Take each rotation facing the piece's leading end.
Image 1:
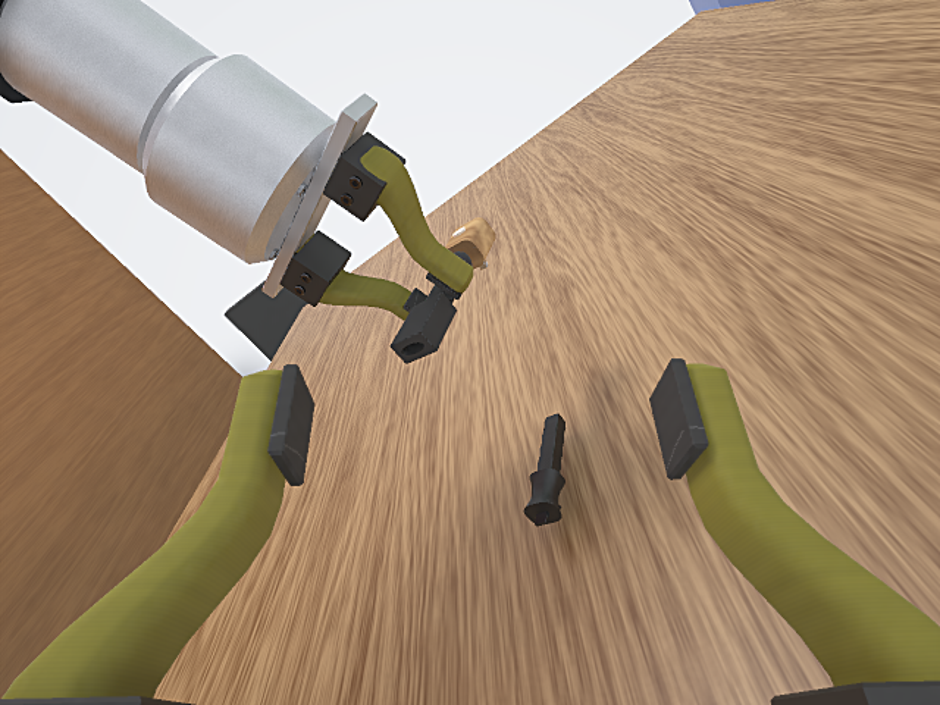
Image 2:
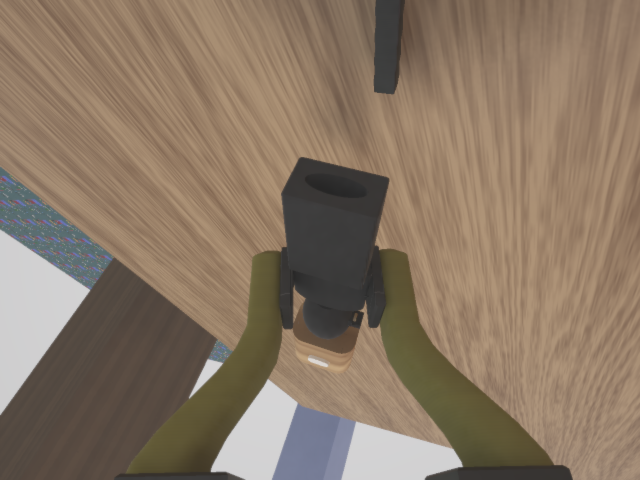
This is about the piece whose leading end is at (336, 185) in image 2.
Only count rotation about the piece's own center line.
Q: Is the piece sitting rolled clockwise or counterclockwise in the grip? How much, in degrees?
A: 20° clockwise
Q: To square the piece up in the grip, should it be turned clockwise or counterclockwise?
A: Counterclockwise
